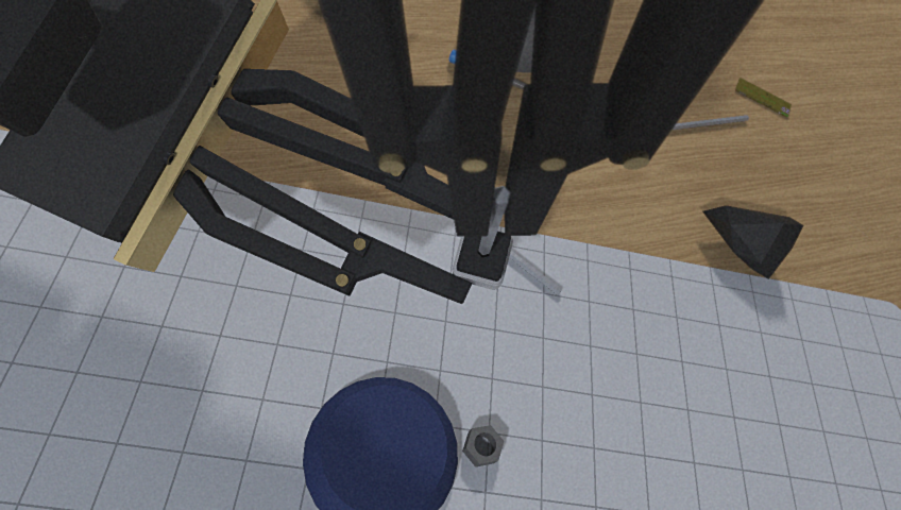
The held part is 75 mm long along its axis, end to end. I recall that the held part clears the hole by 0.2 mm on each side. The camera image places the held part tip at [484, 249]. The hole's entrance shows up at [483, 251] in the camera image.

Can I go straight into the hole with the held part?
Yes. It's lined up and straight, so slide it straight in.
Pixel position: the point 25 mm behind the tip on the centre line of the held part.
[488, 235]
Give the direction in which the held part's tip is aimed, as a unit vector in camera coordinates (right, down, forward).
[0.01, 0.17, 0.99]
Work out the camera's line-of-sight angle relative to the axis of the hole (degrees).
10
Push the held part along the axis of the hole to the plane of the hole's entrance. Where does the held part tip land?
[484, 251]
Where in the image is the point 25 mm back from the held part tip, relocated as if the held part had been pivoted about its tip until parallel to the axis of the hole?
[488, 235]
